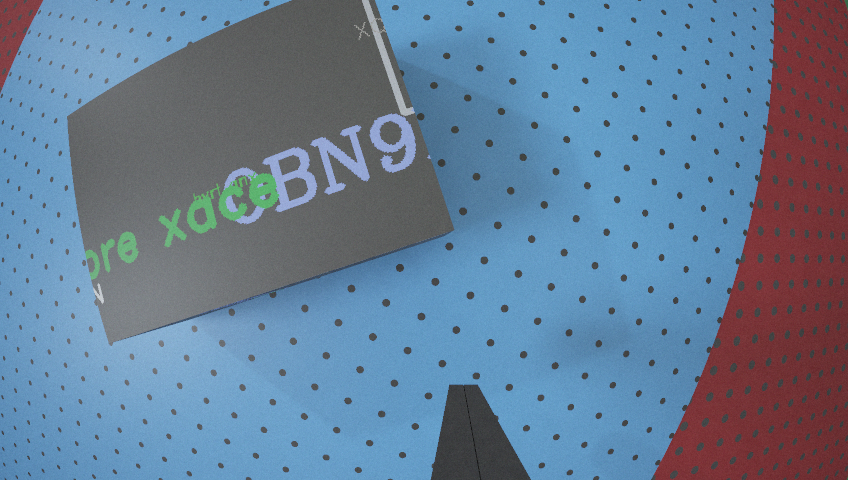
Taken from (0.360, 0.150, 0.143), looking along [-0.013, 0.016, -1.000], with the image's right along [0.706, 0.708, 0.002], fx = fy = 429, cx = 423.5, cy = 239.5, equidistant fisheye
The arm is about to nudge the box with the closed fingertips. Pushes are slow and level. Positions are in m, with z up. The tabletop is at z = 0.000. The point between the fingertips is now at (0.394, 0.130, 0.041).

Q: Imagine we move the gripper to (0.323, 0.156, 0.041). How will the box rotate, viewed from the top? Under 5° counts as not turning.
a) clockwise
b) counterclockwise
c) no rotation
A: b

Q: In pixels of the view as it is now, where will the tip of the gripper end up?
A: (332, 126)

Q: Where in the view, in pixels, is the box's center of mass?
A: (251, 174)
